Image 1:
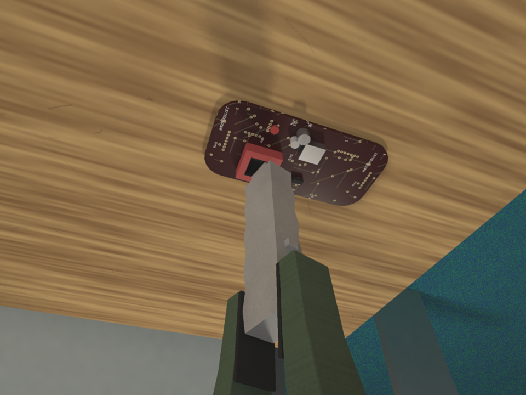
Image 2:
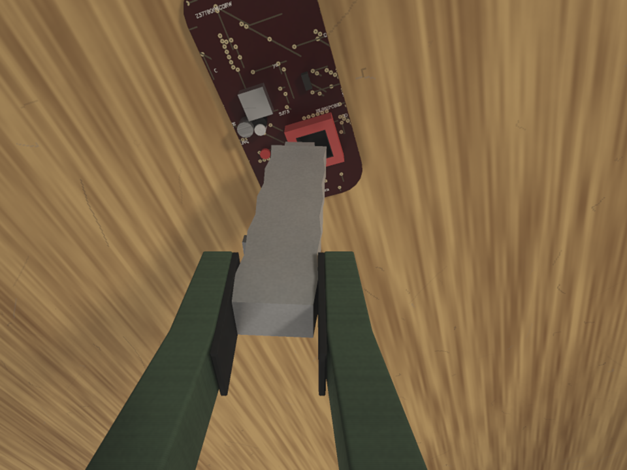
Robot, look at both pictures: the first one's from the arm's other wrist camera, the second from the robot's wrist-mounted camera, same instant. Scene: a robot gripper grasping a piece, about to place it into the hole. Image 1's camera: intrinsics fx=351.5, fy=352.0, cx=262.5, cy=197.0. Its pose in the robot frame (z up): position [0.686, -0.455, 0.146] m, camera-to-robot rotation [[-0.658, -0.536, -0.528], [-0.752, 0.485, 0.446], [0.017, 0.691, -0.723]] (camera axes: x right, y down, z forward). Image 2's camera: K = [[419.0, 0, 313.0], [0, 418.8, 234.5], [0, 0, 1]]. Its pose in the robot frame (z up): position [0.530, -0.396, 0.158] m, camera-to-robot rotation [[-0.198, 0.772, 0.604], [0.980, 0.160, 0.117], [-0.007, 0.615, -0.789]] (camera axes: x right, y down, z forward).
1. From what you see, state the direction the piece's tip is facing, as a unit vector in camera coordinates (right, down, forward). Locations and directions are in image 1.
[-0.03, -0.65, 0.76]

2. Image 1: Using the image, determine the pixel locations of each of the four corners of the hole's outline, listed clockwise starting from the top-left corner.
(251, 158), (272, 164), (265, 179), (244, 174)

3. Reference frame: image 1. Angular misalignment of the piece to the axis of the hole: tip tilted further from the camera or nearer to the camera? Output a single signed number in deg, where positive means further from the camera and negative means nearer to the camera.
+3

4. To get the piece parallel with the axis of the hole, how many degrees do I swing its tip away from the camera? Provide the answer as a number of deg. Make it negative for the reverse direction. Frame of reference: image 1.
-3

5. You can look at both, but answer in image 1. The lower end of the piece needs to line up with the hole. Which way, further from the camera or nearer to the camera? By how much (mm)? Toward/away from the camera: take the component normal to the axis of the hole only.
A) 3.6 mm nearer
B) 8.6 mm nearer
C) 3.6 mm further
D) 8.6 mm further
C

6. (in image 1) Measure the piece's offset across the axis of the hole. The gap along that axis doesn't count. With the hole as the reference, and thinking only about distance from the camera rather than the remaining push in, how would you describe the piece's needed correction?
Further from the camera

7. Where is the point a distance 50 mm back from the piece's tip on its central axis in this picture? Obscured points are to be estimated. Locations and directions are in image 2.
(286, 240)

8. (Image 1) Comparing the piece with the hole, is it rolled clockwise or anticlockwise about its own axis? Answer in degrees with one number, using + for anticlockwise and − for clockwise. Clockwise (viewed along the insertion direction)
-17

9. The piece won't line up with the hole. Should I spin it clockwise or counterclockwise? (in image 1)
Spin it 17° counterclockwise.

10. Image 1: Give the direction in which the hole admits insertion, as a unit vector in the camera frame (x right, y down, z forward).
[-0.02, -0.69, 0.72]

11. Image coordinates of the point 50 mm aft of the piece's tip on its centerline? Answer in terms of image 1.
(272, 255)

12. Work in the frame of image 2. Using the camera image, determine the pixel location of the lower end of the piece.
(300, 154)

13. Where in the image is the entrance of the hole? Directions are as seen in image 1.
(258, 169)

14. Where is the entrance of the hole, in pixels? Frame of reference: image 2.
(314, 147)

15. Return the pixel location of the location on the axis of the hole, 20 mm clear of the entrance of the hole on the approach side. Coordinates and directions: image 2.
(314, 173)

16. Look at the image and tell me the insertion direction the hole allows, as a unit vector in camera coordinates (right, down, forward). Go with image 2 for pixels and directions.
[0.01, -0.61, 0.79]

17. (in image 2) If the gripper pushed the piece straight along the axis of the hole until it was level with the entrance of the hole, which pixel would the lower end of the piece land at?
(301, 144)

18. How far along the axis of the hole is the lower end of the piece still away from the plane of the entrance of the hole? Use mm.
7.9 mm

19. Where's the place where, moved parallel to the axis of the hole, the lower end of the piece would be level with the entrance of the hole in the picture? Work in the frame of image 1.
(266, 163)

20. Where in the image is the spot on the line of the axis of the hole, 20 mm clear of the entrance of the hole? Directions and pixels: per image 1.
(259, 196)

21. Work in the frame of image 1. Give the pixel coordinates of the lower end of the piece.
(267, 173)

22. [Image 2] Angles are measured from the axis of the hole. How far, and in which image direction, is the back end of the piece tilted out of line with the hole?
3° to the left

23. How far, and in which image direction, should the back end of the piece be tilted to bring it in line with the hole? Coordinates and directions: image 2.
3° to the right
